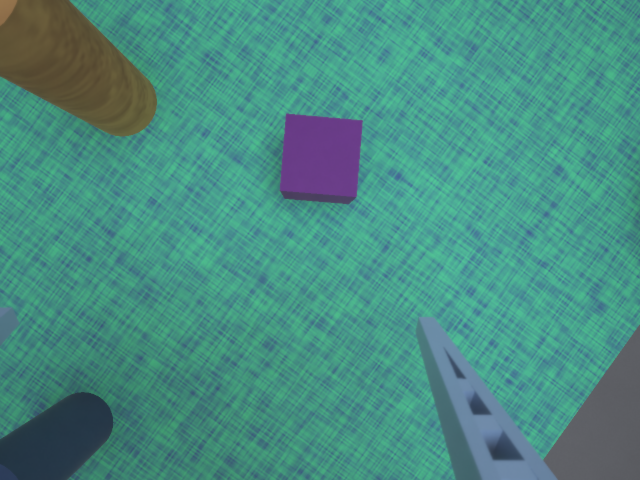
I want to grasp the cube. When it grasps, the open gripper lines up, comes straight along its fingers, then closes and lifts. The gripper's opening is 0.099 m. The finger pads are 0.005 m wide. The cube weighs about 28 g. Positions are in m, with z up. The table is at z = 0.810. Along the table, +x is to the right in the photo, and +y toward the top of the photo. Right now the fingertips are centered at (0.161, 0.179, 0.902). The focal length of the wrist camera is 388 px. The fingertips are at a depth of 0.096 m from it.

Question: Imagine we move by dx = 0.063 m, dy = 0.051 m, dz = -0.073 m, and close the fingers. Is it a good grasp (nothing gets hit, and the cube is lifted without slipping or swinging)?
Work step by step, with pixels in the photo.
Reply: Open fingertips: (289, 165) and (513, 172)
Their height above the table: 0.019 m
Way in: a finger hits the cube at (280, 183).
Answer: No

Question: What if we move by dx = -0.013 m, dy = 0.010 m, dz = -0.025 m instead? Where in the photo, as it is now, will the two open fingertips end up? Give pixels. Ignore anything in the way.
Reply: (33, 269) and (354, 277)

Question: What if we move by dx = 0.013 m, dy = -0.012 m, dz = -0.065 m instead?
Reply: (167, 314) and (406, 319)

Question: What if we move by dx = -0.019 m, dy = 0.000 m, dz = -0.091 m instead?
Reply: (119, 279) and (326, 284)

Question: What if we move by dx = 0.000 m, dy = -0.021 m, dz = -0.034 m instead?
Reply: (94, 358) and (389, 363)

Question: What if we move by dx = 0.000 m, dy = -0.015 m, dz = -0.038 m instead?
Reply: (98, 338) and (386, 344)

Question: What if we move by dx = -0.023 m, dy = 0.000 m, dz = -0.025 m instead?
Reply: (2, 300) and (322, 307)

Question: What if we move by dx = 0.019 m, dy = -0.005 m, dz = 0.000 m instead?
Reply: (95, 333) and (492, 342)
